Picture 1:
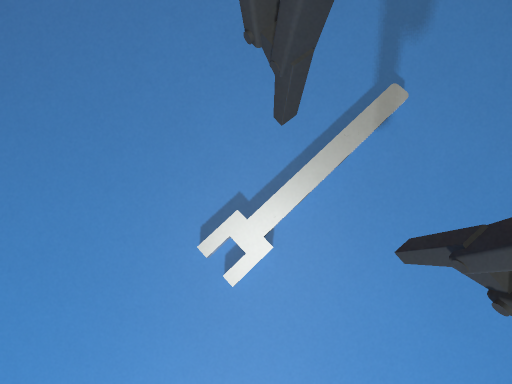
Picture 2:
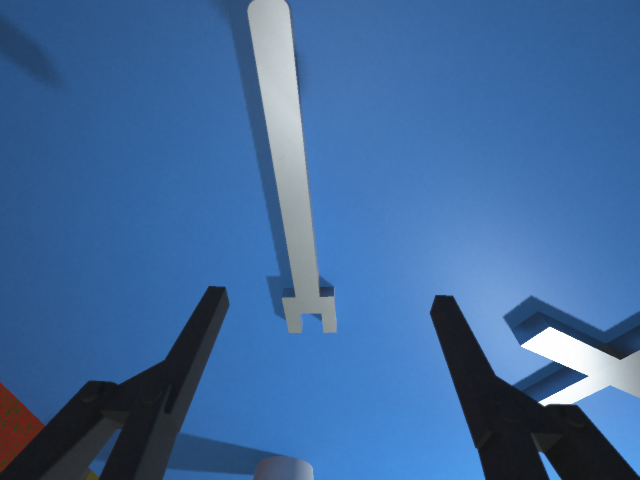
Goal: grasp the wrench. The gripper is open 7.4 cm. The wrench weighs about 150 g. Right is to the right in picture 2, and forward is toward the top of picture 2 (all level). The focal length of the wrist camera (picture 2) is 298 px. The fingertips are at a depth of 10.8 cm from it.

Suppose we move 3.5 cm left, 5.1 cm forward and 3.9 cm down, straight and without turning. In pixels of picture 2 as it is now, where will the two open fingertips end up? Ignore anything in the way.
(144, 123) and (339, 127)

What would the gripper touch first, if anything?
Nothing
